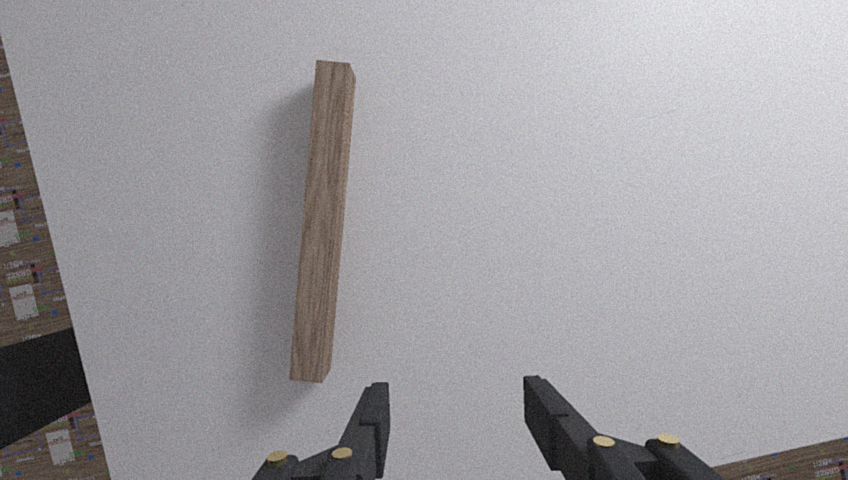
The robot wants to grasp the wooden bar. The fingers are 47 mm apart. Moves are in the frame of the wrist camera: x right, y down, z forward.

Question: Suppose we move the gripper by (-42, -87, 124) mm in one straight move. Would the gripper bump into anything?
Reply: No.

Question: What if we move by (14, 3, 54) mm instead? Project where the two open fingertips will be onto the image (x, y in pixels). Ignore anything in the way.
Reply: (427, 367) and (526, 363)

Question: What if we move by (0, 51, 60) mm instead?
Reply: (399, 461) and (494, 456)
